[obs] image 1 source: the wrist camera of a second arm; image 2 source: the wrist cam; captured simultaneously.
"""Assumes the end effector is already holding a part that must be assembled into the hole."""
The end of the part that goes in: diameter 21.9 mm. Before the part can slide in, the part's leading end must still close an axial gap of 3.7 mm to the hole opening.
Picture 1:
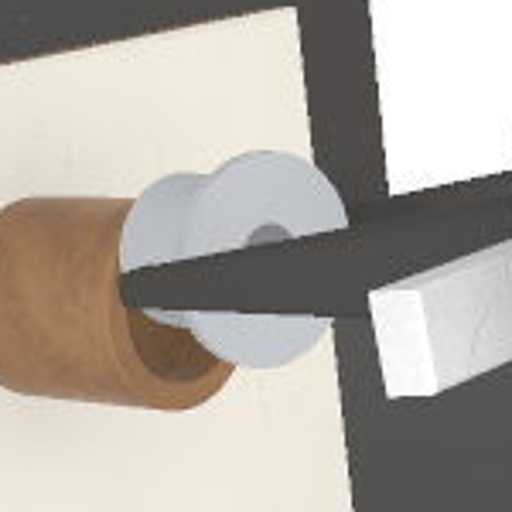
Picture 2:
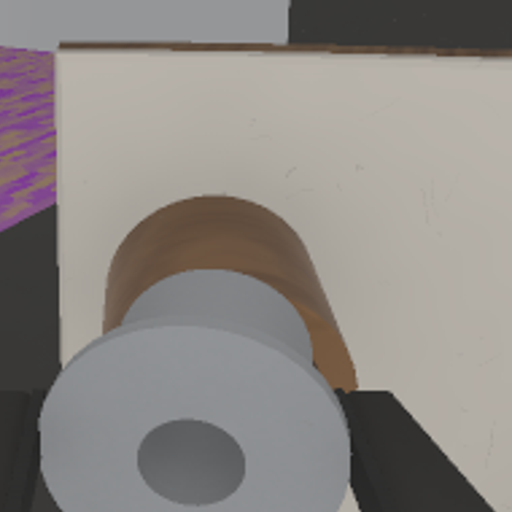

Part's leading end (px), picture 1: [181, 249]
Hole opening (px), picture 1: [182, 305]
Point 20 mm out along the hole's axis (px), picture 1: [286, 311]
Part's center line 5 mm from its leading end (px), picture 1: [203, 251]
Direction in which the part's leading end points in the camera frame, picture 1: [-0.60, -0.17, 0.78]
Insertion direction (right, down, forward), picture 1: [-0.73, -0.10, 0.68]
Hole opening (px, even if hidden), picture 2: [228, 408]
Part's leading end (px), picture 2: [214, 357]
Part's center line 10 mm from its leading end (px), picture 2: [203, 406]
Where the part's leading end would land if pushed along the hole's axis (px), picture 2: [211, 342]
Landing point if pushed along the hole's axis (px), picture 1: [163, 248]
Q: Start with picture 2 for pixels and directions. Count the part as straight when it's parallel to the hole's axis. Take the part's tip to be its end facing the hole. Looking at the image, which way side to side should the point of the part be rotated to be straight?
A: Left
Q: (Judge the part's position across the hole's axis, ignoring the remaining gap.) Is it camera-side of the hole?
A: Yes.
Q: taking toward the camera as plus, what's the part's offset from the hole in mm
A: +9.3 mm
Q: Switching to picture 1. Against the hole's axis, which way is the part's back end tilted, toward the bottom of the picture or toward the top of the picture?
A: Down
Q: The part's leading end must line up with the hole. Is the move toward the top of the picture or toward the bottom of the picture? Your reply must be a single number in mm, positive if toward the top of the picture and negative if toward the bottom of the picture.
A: -8.1
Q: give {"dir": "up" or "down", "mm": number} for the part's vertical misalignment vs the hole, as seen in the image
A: {"dir": "up", "mm": 8.1}
